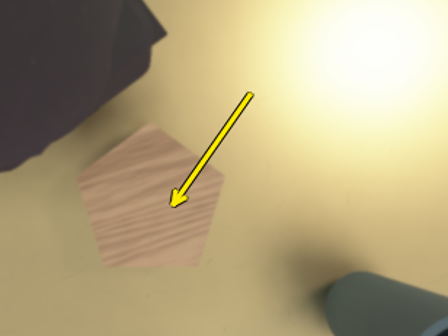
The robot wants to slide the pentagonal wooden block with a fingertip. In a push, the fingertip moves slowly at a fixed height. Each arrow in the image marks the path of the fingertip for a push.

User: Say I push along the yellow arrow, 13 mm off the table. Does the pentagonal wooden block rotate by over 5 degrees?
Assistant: Yes
